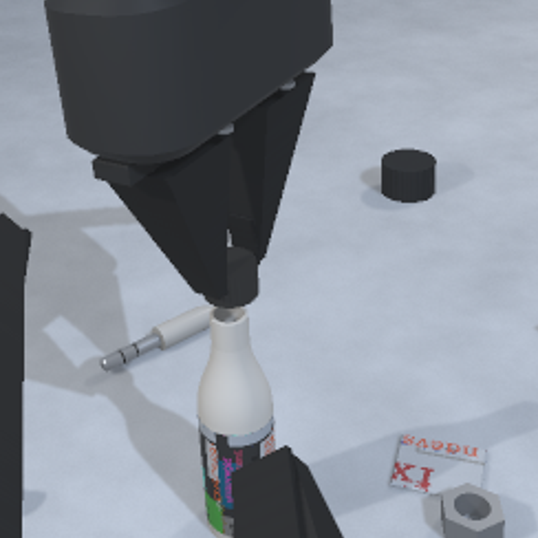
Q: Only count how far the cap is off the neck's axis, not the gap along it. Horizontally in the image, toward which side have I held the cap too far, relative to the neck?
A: The right.
